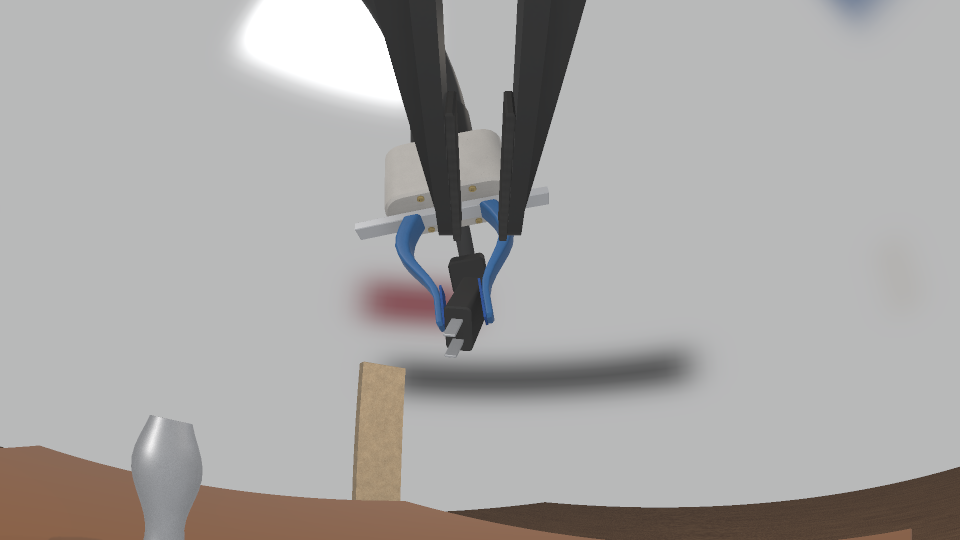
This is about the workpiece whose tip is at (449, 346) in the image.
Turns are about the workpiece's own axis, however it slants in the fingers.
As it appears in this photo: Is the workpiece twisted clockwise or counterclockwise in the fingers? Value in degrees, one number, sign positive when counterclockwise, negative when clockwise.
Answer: -9

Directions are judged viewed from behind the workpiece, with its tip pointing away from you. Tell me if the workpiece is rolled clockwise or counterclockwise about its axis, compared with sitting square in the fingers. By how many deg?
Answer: counterclockwise, 9 deg
